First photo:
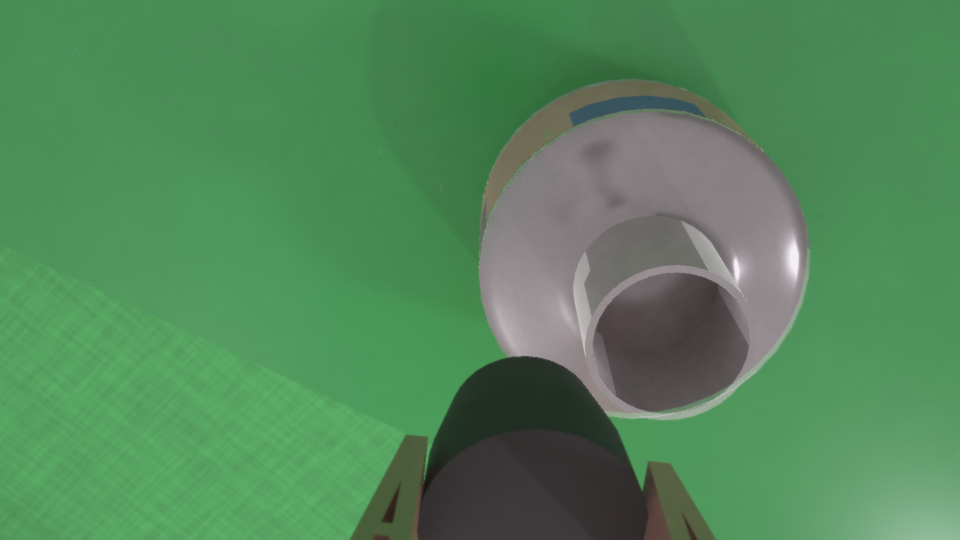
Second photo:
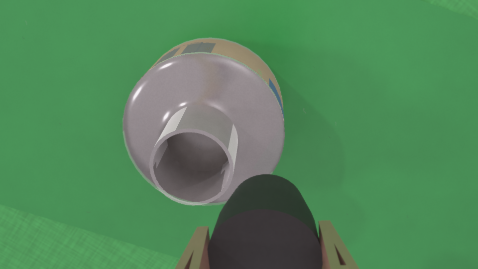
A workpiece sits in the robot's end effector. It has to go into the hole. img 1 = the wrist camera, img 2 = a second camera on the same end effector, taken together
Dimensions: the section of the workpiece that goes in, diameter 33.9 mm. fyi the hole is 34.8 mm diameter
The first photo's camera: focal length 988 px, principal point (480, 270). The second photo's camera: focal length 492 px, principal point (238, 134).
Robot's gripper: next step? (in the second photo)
Move the workpiece 33.2 mm left and 9.0 mm to the far side. Then push it straight in.
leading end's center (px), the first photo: (522, 421)
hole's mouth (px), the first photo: (670, 345)
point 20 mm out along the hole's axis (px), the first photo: (687, 388)
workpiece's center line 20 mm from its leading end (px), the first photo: (528, 483)
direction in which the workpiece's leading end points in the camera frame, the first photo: [-0.01, -0.37, 0.93]
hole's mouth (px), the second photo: (191, 168)
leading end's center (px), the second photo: (267, 207)
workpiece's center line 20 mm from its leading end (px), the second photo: (265, 237)
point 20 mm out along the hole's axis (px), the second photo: (184, 188)
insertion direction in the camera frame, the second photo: [0.06, -0.37, 0.93]
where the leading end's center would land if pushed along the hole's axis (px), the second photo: (267, 163)
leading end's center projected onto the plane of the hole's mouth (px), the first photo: (517, 332)
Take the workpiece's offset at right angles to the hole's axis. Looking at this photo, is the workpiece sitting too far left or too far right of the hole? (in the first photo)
It's sitting too far left.
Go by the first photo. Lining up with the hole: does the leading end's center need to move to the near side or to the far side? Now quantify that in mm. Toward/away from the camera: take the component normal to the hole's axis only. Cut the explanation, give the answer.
11.0 mm to the far side
